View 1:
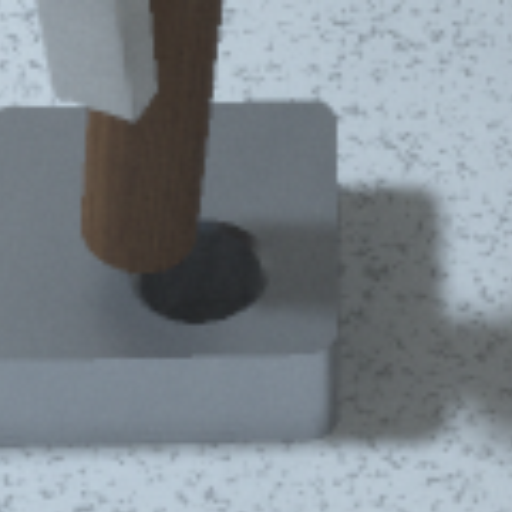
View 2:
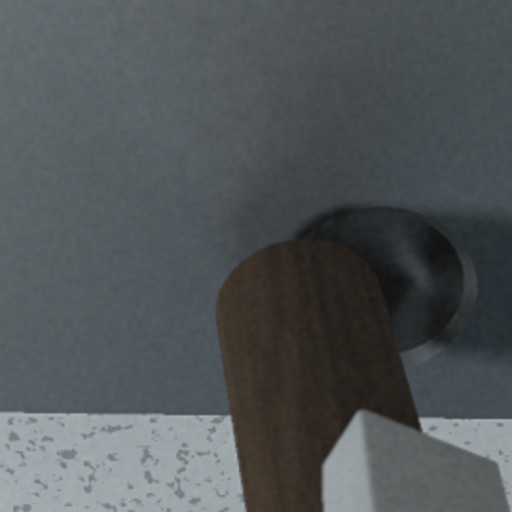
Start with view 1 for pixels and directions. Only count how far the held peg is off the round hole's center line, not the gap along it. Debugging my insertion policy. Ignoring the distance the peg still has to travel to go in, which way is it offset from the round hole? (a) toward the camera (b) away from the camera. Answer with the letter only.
b

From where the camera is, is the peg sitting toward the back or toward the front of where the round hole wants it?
back

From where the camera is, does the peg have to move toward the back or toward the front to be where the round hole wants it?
front

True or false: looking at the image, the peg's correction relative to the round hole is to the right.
True

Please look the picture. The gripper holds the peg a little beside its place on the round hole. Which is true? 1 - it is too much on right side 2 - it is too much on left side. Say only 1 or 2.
2

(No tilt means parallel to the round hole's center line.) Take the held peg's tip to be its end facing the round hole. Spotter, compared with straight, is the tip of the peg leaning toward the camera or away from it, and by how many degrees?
Away from the camera, 3.8°

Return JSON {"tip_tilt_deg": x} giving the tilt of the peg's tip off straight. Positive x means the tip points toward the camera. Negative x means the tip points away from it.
{"tip_tilt_deg": -3.8}

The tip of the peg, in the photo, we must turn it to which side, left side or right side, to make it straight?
right

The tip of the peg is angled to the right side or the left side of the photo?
It is angled to the left side.

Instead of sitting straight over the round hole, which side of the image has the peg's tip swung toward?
Left
